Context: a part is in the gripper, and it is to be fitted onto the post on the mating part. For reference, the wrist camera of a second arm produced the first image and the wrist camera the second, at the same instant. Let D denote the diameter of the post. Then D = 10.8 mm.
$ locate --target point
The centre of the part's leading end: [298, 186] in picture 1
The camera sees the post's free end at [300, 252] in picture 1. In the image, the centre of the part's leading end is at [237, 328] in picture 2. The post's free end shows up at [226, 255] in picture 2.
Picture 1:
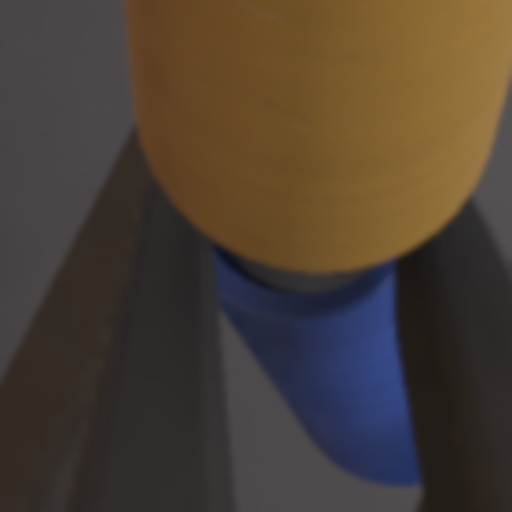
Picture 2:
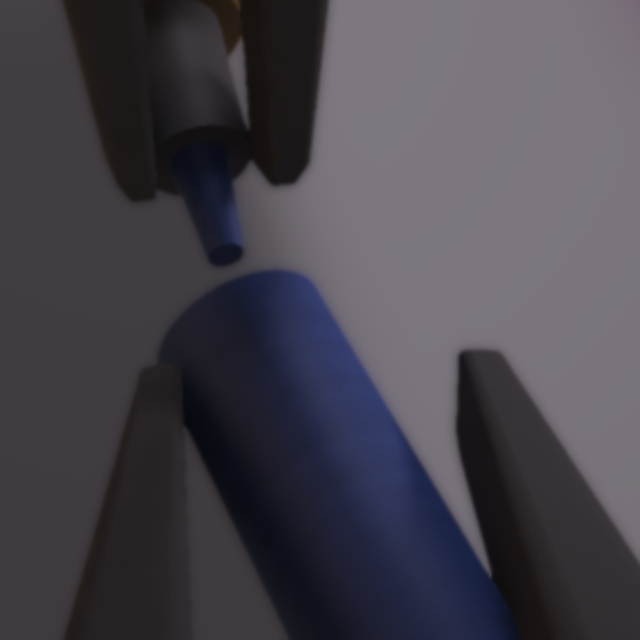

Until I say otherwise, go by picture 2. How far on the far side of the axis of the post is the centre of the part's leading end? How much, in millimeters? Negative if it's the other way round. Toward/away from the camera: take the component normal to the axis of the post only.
5

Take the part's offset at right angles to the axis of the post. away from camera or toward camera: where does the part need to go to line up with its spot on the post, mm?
toward camera, 5 mm

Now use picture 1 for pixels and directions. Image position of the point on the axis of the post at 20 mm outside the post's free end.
[292, 343]

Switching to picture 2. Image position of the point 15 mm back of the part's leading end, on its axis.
[317, 476]

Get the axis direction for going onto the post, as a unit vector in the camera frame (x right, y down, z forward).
[-0.21, -0.67, 0.71]

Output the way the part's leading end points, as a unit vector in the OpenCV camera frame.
[-0.39, -0.61, 0.69]

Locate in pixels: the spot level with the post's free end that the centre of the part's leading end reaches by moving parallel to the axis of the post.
[226, 289]

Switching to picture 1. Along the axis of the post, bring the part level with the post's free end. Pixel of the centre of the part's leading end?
[300, 164]

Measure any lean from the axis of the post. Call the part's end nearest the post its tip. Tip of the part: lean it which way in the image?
Right

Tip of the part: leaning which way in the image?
Left
